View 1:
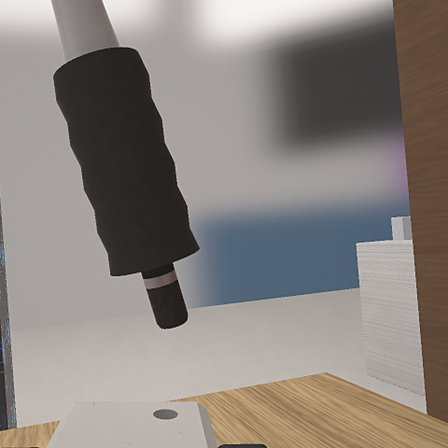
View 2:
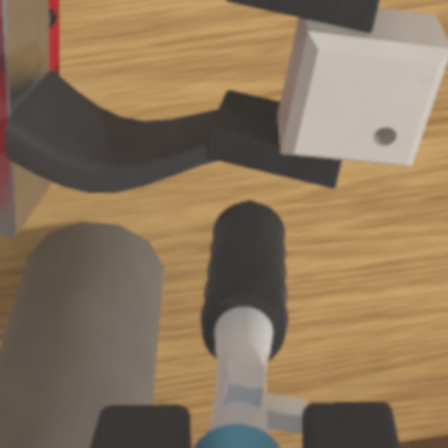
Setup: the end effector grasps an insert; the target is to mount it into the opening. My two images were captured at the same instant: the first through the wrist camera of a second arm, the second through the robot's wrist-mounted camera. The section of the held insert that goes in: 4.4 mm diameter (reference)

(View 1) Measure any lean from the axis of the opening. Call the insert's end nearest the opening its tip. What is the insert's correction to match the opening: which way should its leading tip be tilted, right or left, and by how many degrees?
Left, 16 degrees

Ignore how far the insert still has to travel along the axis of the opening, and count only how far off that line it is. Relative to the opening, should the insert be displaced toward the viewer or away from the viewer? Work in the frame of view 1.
Away from the viewer

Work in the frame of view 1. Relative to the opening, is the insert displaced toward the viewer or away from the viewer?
Toward the viewer

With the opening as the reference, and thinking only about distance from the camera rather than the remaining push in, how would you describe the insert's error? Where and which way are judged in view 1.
Closer to the camera than the target

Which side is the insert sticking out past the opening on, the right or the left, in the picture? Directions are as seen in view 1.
right

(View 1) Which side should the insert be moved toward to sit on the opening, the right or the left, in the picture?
left

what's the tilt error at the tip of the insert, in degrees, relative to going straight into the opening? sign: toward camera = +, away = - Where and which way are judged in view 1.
-6°
